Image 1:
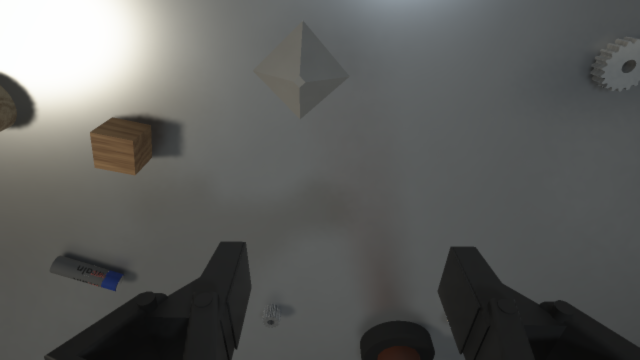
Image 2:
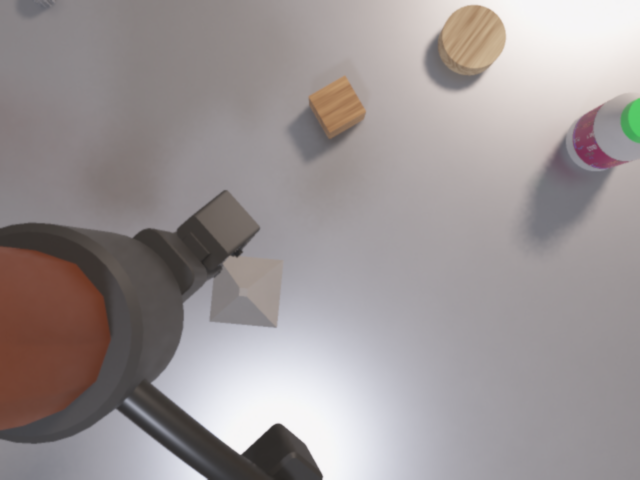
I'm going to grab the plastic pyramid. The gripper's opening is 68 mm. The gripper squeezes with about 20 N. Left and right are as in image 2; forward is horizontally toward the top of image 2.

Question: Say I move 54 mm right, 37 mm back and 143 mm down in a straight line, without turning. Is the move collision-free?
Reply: Yes
